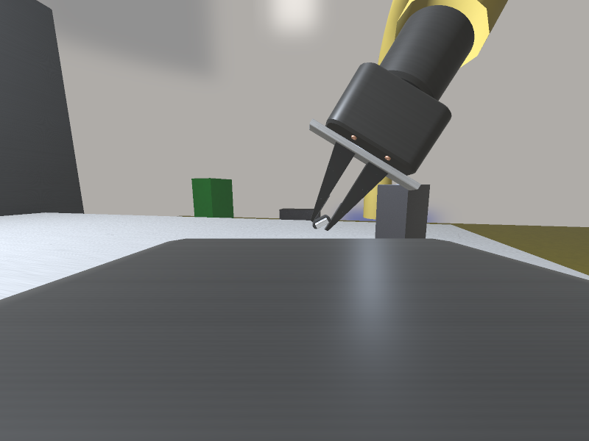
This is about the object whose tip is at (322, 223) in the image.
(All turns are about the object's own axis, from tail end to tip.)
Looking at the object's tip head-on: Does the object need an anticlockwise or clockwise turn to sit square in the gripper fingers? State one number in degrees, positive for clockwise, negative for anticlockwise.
-30
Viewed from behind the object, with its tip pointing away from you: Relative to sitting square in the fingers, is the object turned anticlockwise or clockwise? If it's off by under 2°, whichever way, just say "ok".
anticlockwise
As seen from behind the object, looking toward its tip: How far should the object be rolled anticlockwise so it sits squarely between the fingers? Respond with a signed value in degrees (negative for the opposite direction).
-30
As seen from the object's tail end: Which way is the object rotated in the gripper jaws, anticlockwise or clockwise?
anticlockwise
